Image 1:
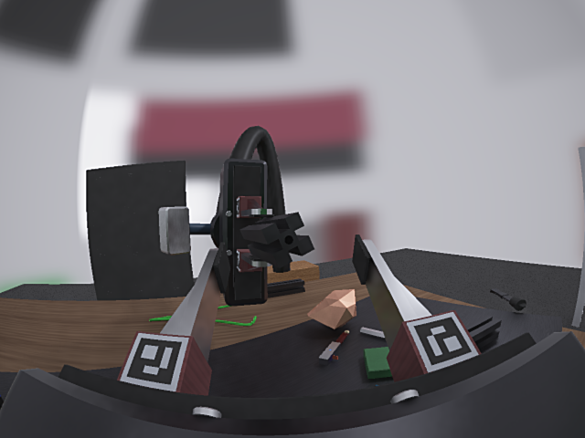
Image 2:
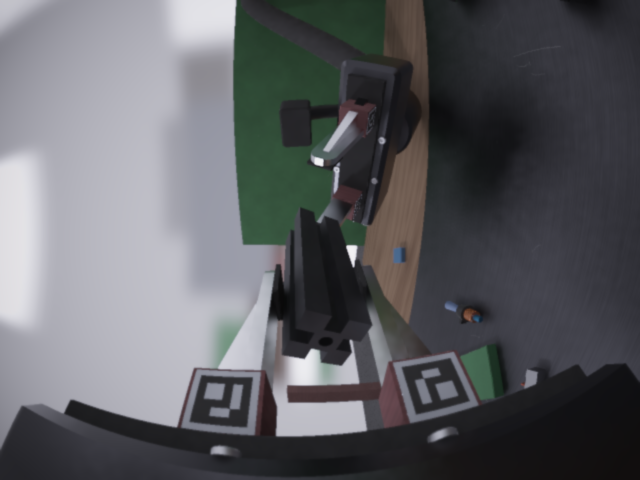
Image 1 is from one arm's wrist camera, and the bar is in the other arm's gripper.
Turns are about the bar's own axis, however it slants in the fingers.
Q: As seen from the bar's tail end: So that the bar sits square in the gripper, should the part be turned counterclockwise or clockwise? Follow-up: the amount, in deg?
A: 25° counterclockwise
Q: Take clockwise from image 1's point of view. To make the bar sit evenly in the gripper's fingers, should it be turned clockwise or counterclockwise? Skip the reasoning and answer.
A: Clockwise
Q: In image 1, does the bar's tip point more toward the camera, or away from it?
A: Toward
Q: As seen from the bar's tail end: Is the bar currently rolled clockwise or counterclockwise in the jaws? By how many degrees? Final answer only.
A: 25° clockwise
